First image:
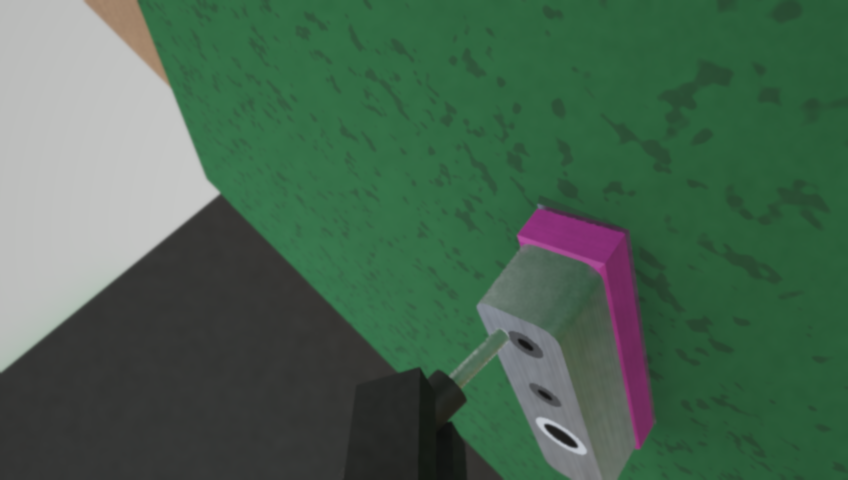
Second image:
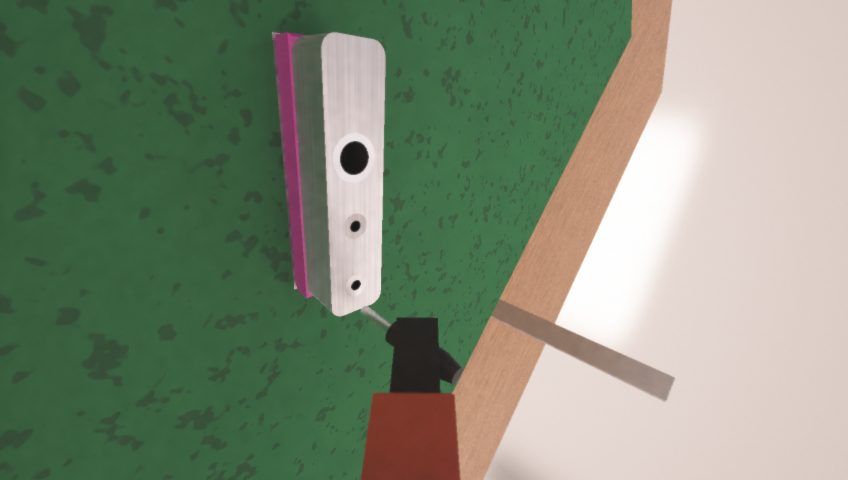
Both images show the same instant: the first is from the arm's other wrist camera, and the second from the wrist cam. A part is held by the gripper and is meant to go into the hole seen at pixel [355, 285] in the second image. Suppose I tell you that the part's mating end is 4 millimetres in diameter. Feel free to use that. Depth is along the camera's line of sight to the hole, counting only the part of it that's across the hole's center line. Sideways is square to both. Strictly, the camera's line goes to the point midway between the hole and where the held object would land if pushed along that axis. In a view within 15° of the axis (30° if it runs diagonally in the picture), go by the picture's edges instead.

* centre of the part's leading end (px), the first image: [504, 333]
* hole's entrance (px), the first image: [525, 344]
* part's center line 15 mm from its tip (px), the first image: [460, 376]
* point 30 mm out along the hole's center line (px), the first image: [455, 445]
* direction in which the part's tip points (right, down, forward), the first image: [0.71, -0.60, 0.37]
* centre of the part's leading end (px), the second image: [363, 309]
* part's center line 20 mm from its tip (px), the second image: [397, 334]
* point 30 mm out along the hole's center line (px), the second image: [402, 319]
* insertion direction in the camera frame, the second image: [-0.68, -0.32, 0.66]
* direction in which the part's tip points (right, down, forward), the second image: [-0.76, -0.37, 0.54]
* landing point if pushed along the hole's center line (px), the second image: [357, 305]
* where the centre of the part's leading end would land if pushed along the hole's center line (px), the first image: [513, 320]
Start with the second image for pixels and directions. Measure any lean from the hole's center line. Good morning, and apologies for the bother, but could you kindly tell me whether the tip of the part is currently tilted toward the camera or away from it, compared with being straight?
Toward
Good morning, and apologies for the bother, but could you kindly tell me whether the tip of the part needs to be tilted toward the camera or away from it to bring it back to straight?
Away
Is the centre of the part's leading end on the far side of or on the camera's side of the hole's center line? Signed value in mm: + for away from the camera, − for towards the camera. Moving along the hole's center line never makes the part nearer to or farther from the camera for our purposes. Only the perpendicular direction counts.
8
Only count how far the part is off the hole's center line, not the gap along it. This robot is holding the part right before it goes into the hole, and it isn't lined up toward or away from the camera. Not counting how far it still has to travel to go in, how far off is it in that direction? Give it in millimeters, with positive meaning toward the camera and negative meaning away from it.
-8 mm
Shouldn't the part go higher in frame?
Yes
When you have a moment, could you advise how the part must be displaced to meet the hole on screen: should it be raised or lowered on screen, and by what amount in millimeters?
Raised, 6 mm
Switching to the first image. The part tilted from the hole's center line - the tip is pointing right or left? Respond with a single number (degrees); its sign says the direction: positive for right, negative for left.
9
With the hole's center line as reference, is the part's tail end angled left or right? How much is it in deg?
9 degrees left
